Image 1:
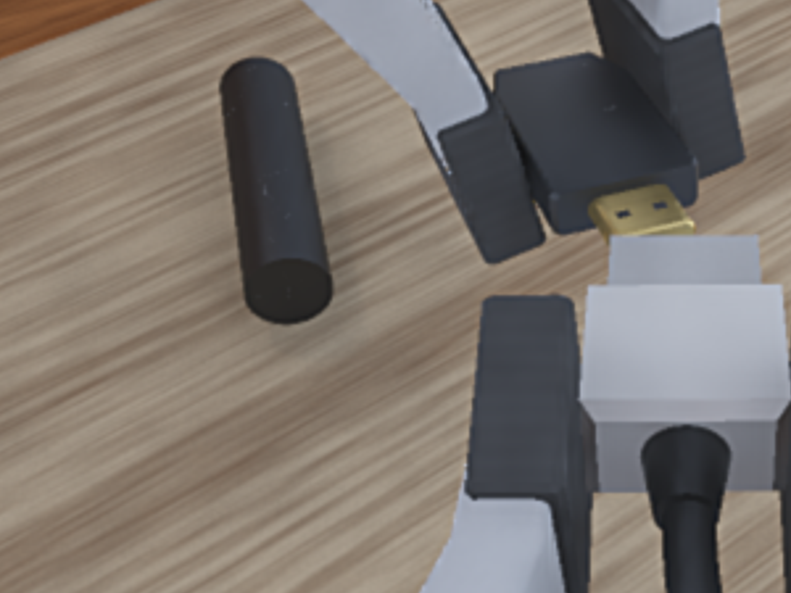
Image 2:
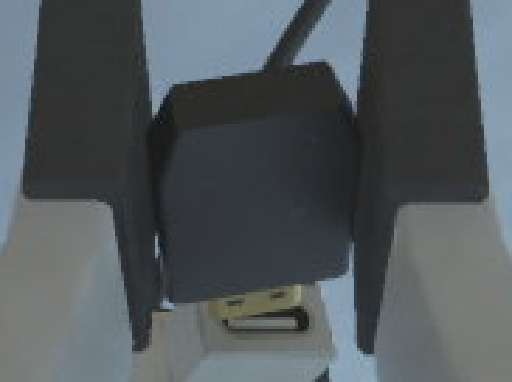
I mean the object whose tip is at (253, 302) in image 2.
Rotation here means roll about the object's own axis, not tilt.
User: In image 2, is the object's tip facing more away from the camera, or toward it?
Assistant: Away
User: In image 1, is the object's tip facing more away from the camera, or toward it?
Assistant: Toward
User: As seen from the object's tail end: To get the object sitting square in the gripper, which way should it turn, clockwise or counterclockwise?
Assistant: Clockwise
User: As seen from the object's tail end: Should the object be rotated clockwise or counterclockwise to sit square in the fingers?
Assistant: Clockwise
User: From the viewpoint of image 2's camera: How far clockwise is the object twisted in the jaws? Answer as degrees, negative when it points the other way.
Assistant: -11
